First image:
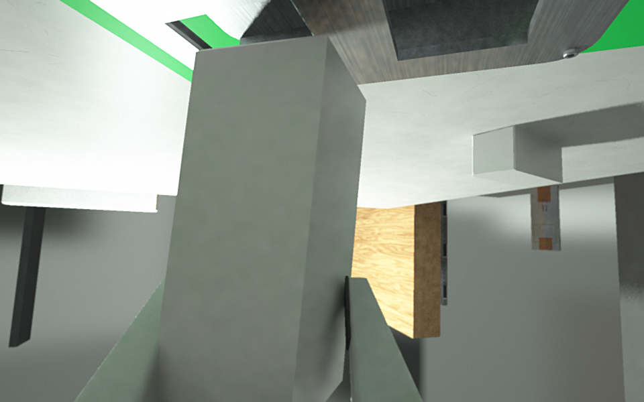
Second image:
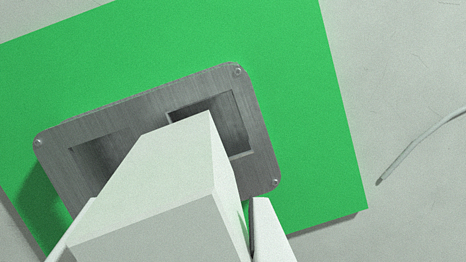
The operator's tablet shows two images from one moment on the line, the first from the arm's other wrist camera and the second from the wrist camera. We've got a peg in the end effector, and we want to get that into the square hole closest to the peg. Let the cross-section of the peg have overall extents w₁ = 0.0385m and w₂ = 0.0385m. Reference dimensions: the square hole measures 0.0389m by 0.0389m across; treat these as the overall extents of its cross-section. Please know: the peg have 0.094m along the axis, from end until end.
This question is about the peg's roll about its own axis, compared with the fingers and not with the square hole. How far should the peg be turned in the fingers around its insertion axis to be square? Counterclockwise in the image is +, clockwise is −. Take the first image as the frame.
-20°
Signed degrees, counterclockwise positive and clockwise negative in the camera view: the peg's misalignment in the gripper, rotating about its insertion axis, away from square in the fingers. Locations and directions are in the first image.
20°
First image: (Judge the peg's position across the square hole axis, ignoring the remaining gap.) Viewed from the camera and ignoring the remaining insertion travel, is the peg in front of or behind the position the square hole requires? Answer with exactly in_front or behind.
in_front
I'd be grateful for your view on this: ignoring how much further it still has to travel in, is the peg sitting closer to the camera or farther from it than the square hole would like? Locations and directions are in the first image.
closer
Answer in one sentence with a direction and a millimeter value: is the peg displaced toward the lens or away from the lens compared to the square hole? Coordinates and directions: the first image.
It is displaced 9.8 mm toward the lens.
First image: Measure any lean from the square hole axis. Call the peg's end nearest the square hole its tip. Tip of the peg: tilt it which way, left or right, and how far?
3° to the left
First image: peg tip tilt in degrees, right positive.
3
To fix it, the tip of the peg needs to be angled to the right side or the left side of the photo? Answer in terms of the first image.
It needs to be angled to the left side.
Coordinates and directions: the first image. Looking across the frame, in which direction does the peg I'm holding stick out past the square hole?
To the right.
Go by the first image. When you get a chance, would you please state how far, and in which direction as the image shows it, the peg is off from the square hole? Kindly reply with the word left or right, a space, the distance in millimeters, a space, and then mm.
right 10.1 mm
